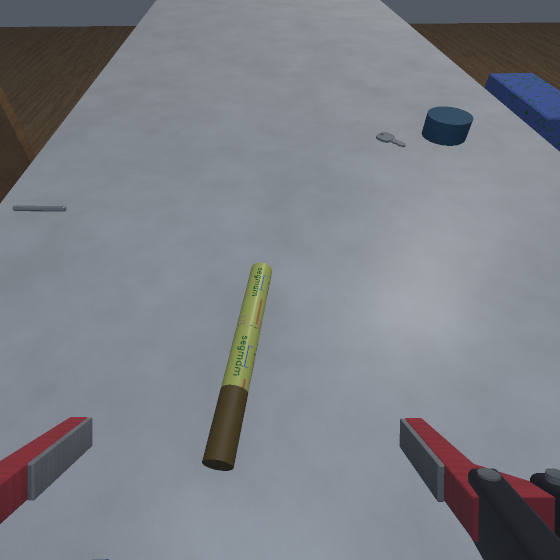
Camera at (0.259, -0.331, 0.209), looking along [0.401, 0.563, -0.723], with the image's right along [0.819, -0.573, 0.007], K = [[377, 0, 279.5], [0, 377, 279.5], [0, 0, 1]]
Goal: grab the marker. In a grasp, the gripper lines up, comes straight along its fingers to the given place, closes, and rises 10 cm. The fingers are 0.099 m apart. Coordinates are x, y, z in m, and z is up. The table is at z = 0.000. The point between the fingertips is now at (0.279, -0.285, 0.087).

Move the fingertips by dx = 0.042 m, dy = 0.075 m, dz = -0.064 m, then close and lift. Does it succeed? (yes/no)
no

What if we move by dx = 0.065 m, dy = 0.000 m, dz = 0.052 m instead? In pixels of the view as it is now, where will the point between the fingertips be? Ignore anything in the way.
(425, 234)

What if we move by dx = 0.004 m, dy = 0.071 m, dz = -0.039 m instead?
(183, 343)

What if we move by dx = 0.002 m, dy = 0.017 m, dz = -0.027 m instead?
(232, 420)

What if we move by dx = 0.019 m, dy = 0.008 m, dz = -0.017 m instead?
(280, 404)
